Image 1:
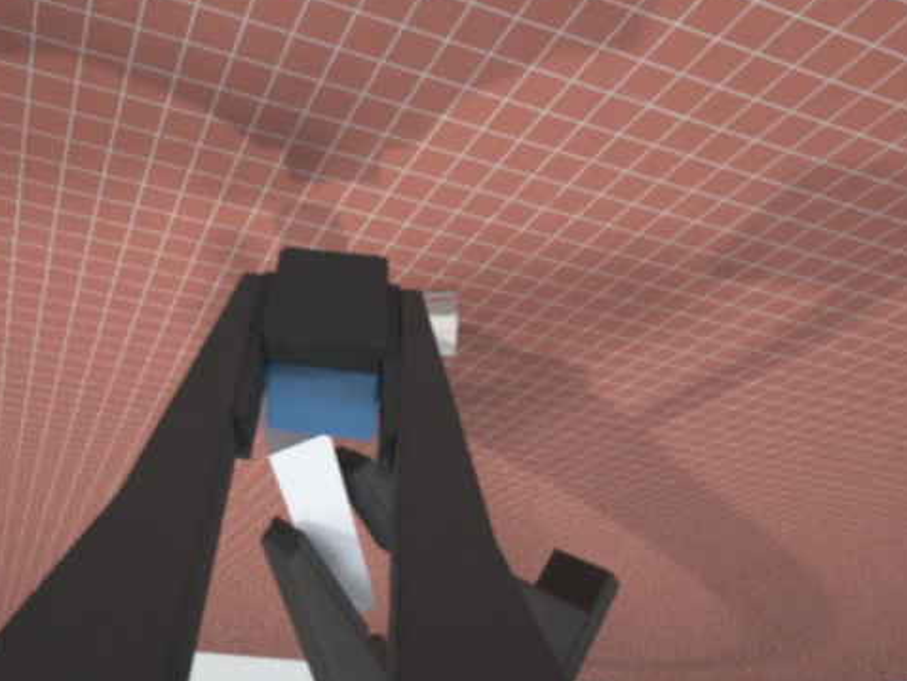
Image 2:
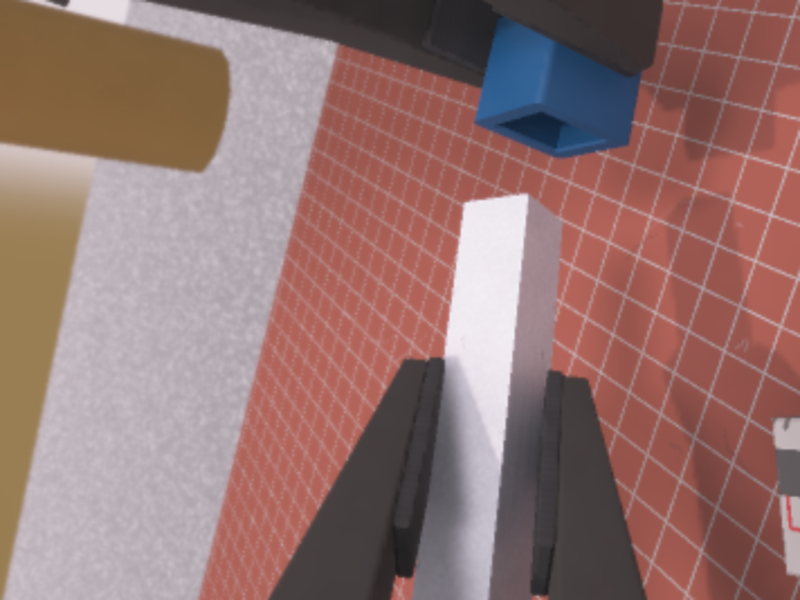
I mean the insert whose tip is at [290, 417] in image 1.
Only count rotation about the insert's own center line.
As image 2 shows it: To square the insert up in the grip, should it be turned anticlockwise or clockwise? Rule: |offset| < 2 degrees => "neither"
clockwise
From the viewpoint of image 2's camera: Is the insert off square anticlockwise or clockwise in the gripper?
anticlockwise
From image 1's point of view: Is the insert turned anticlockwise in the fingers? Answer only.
no
